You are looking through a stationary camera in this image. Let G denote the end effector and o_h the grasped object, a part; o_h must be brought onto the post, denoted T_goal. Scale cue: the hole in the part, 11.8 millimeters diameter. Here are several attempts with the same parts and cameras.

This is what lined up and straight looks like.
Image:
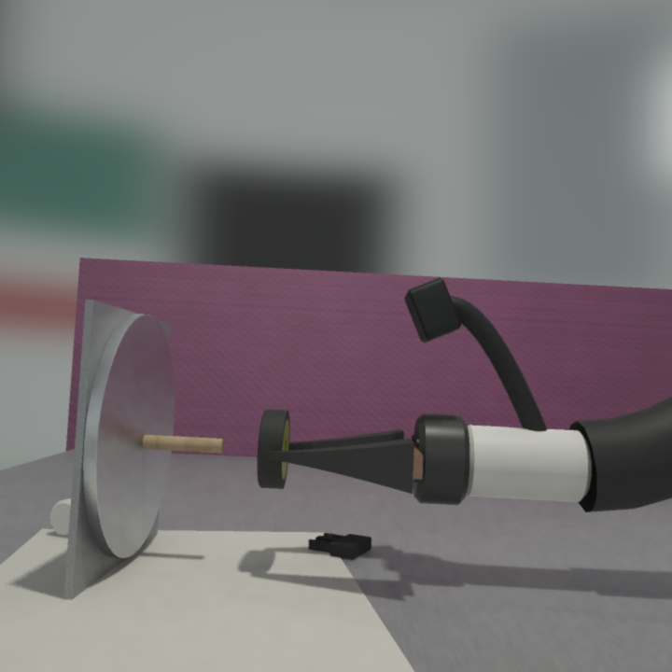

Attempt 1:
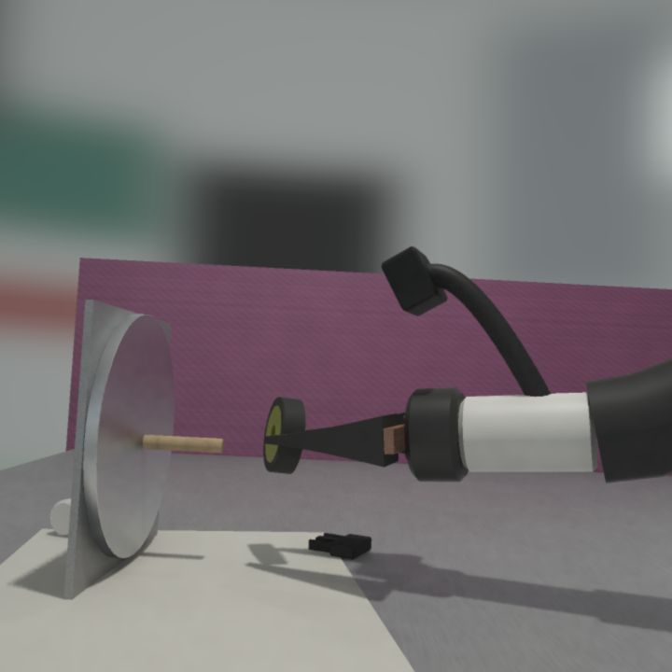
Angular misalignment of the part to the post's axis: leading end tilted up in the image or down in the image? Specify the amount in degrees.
Up, 4°
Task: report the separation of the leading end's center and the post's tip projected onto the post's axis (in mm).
30.0 mm

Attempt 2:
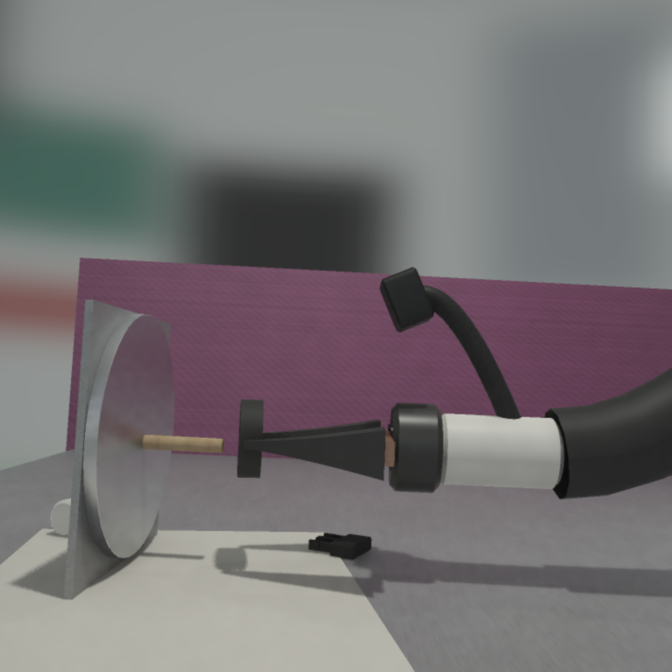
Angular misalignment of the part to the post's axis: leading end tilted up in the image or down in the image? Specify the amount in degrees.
Down, 1°
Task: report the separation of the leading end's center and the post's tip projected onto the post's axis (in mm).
10.0 mm

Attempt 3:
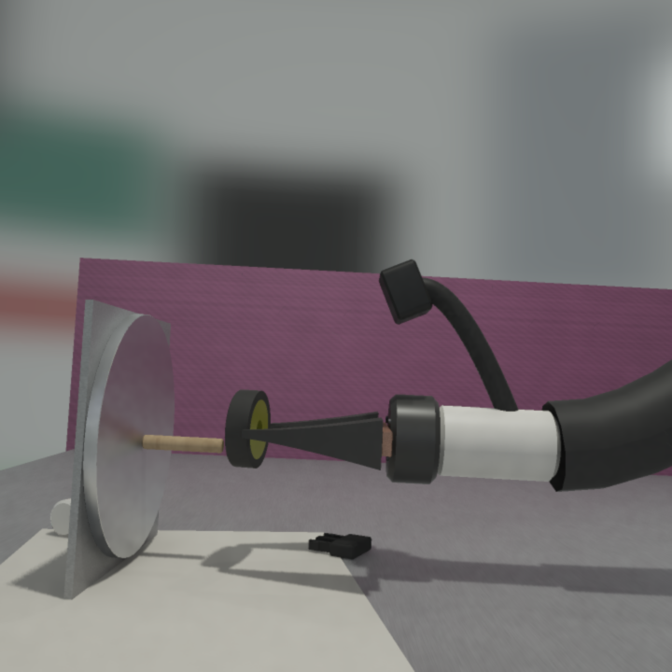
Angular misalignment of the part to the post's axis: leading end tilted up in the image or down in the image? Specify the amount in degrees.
Up, 1°
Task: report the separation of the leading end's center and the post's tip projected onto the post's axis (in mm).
8.3 mm

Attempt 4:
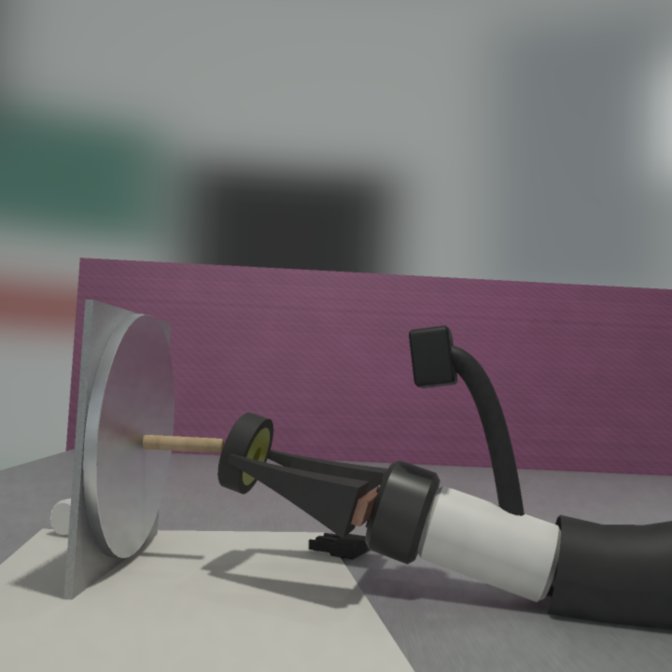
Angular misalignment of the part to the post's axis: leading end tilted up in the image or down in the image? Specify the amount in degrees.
Up, 16°
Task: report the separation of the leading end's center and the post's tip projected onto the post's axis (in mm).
8.8 mm

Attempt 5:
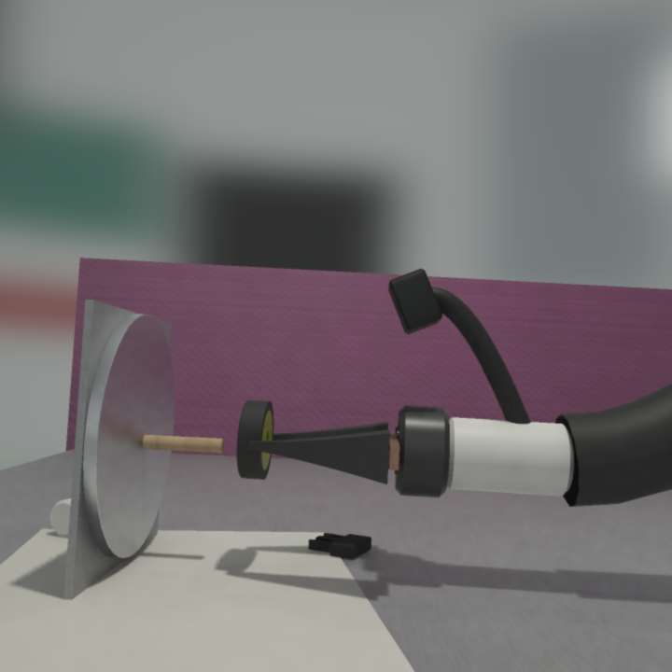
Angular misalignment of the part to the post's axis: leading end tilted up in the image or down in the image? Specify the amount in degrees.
Up, 1°
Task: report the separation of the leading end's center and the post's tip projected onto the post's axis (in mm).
13.9 mm

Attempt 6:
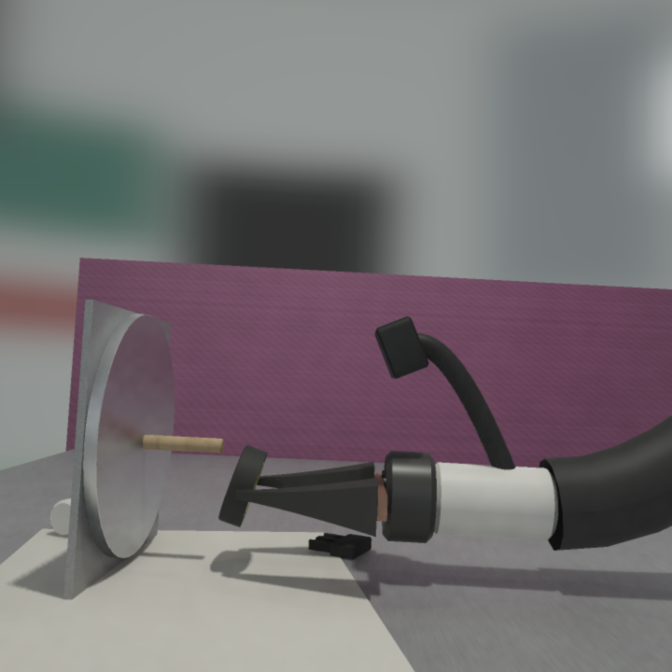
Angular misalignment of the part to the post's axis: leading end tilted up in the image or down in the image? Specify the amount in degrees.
Up, 16°
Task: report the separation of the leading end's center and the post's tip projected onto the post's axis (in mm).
7.6 mm

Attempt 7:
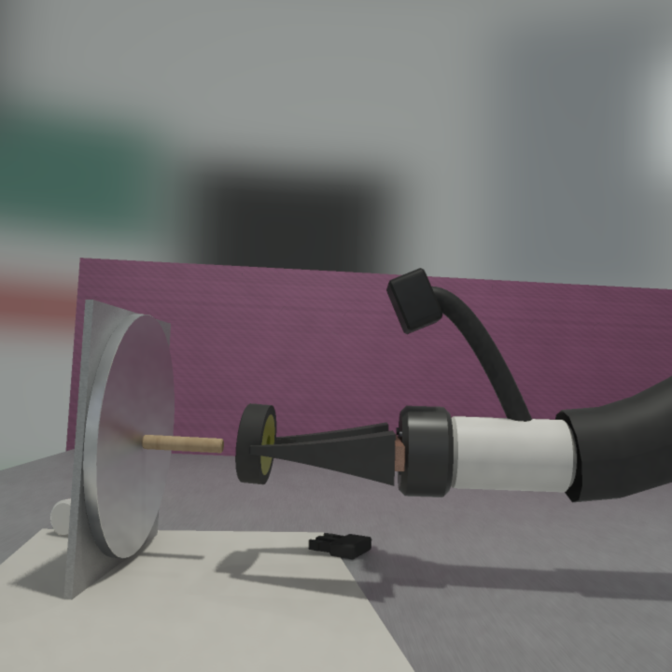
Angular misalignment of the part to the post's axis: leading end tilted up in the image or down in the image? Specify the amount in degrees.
Up, 2°
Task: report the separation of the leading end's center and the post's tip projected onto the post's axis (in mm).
15.3 mm
